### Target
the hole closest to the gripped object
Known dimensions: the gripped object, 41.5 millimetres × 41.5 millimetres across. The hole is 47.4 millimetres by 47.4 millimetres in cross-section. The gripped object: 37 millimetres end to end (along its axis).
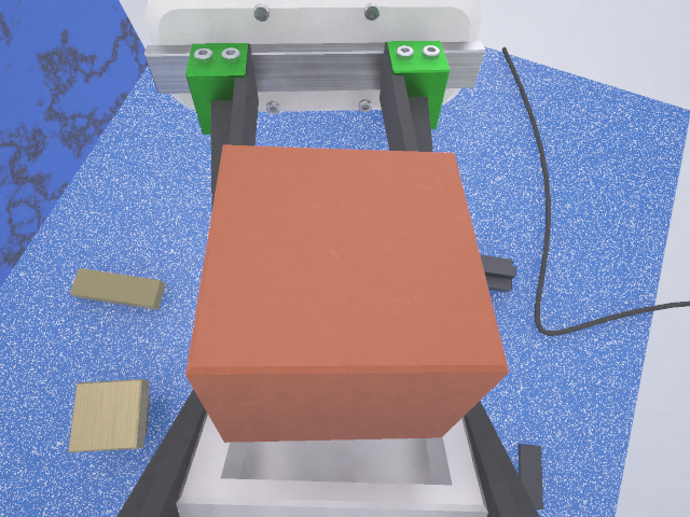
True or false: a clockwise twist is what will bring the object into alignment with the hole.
True
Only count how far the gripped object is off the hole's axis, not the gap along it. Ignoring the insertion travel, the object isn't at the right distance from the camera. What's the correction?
Move it farther from the camera.
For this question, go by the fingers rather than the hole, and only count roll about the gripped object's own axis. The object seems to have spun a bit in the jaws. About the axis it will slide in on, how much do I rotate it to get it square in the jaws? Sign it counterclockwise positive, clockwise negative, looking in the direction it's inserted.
2°
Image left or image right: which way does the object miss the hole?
Image left
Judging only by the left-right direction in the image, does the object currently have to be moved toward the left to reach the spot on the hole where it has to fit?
No
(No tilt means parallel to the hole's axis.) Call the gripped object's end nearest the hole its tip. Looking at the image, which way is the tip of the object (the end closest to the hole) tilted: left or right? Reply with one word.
left
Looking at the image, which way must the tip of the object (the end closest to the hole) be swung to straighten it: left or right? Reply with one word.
right
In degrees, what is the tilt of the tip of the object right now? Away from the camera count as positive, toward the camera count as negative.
+24°
